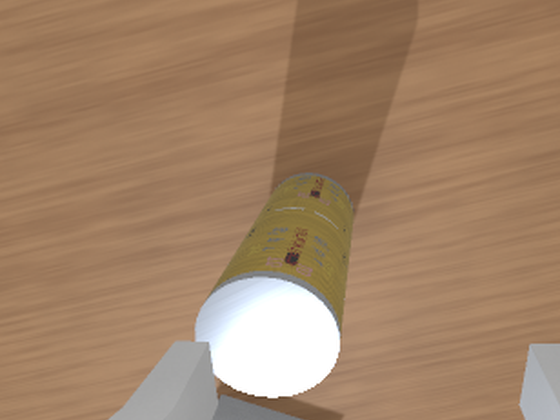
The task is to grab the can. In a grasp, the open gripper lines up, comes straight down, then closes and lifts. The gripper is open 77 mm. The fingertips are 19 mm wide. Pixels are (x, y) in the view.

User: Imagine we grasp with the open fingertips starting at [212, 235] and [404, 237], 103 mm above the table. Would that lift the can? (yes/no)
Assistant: no
